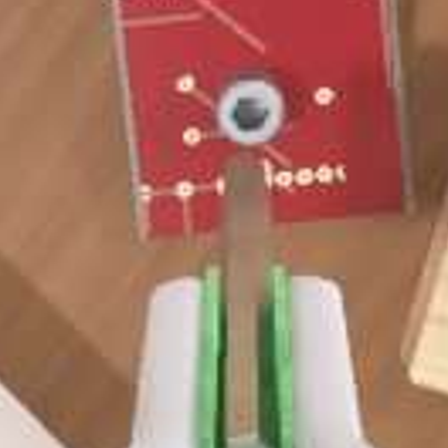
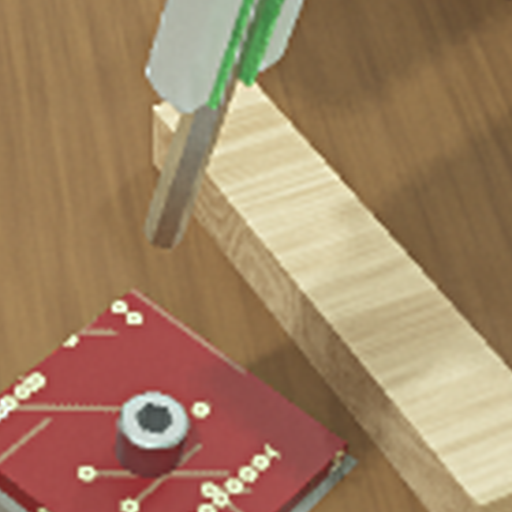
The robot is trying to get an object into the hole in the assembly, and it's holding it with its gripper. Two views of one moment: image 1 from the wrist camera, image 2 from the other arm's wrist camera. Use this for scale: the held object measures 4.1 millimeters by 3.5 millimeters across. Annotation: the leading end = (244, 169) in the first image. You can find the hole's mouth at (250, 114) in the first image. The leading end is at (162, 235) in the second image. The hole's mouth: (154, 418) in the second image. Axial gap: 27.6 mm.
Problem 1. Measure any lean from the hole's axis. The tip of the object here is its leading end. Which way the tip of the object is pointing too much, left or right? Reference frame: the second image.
It points too much to the left.
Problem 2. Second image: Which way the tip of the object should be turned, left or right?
It should be turned to the right.
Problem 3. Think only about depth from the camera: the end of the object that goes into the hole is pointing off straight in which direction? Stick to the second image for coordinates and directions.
Away from the camera
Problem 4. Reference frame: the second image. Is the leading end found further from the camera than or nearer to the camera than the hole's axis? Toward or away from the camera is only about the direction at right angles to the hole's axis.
further
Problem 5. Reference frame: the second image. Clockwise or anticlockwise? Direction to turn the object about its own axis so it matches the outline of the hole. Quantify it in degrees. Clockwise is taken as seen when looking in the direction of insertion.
clockwise, 5 degrees
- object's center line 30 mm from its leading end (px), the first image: (246, 368)
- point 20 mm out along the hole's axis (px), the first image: (251, 170)
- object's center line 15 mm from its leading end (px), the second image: (195, 137)
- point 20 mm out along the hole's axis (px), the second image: (176, 298)
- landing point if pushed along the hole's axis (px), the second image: (133, 406)
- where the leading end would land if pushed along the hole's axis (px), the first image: (244, 91)
